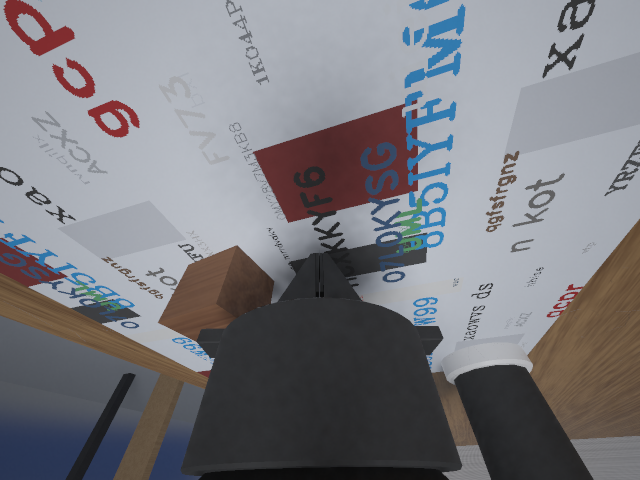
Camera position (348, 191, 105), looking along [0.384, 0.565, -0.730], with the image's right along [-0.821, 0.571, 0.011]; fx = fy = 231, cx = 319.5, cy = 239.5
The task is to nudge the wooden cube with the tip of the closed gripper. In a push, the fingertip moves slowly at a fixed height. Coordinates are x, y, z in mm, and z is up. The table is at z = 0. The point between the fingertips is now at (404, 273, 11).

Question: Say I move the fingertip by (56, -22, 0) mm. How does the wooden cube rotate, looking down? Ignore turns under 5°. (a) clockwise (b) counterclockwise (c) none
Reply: b
